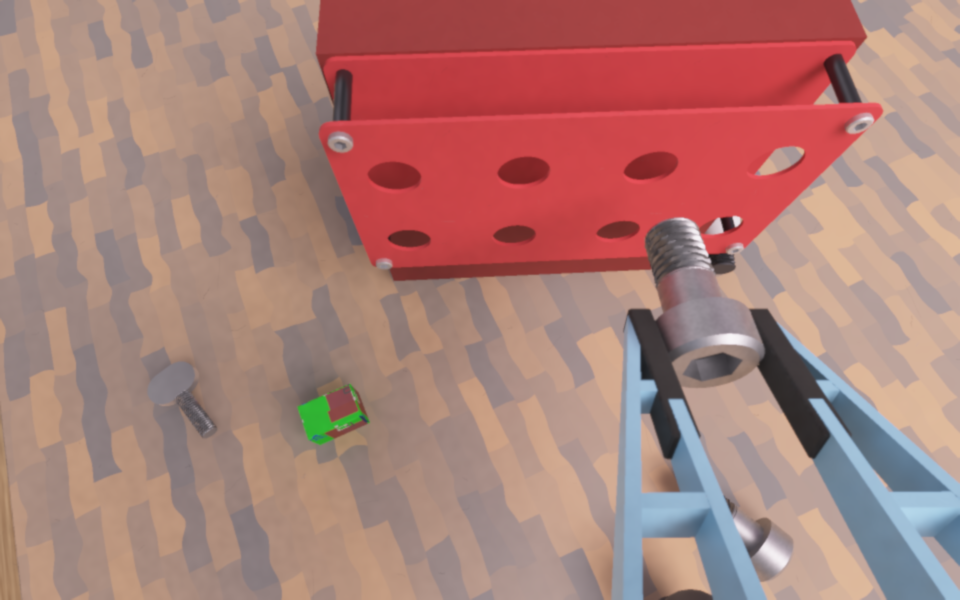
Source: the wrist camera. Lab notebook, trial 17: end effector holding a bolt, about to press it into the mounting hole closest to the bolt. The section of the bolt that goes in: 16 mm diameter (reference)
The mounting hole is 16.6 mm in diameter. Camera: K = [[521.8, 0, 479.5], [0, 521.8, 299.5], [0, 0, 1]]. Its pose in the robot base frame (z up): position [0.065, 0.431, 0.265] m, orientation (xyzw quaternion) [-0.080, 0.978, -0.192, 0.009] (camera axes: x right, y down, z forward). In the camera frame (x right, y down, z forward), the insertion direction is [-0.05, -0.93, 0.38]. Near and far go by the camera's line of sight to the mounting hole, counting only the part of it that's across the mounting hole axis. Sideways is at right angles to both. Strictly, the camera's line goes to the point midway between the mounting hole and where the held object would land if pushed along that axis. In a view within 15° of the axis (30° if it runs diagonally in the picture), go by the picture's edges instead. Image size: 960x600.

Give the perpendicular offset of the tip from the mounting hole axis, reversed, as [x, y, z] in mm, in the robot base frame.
[2.0, 0.4, 0.8]
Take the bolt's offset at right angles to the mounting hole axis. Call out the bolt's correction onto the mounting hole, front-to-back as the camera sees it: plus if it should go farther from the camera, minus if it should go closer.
-1.6 mm
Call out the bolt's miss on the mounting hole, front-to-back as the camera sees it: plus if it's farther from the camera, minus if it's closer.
+1.6 mm
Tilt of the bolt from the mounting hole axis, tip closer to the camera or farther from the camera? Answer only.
Farther
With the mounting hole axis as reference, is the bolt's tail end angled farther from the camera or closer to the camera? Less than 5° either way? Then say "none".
Closer
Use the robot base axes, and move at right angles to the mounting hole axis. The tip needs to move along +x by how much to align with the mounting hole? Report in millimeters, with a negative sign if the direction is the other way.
2.0
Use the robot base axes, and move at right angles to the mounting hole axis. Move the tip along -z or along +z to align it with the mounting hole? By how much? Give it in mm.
0.8 mm +z
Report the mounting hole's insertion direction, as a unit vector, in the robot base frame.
[0.21, -0.98, 0.00]
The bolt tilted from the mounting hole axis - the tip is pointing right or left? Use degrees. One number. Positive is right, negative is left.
-4
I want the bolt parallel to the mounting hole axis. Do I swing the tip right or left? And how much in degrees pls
4° right
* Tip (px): (670, 235)
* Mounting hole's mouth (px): (650, 168)
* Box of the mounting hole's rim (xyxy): [623, 151, 678, 183]
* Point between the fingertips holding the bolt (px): (694, 319)
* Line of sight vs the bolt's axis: 49°
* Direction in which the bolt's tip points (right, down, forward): [0.00, -0.80, 0.61]
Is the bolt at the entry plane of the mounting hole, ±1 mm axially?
No
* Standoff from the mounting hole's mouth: 23.4 mm
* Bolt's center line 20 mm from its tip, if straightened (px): (684, 297)
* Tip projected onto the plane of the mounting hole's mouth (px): (656, 169)
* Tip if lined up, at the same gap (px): (664, 234)
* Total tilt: 15°
